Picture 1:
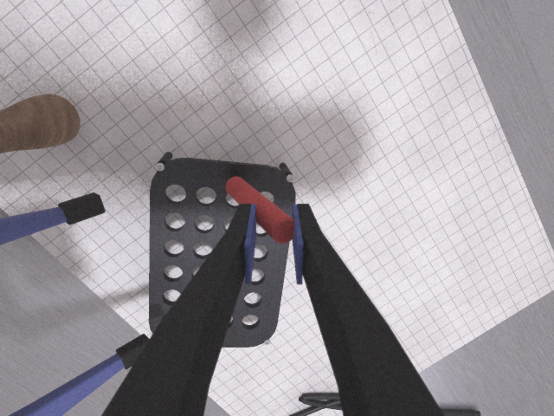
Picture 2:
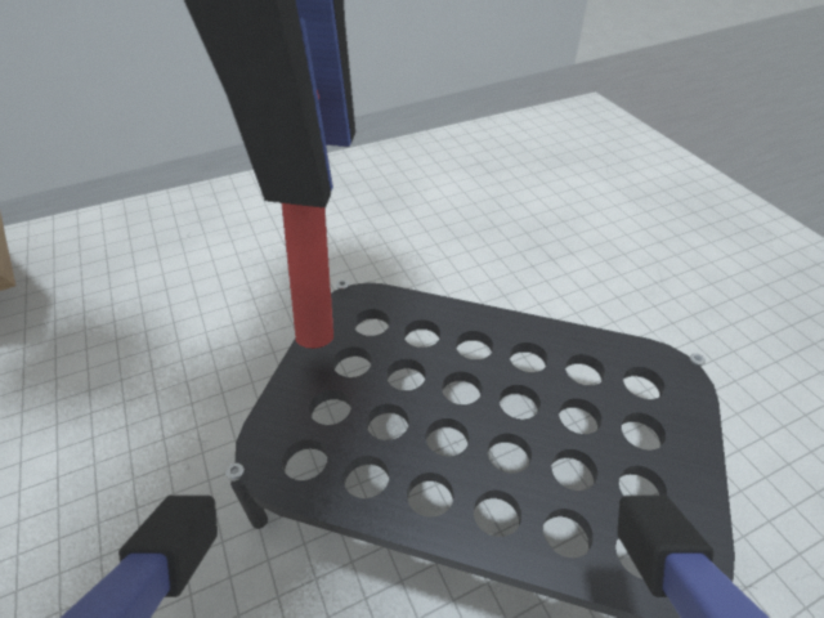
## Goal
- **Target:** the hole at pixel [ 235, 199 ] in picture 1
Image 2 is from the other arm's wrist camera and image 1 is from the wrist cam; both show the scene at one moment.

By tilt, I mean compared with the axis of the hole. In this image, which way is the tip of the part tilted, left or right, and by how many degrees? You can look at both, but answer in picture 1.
Left, 15 degrees
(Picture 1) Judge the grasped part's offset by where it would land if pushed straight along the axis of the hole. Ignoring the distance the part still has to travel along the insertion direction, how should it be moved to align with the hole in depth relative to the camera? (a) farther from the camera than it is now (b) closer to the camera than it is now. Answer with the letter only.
a
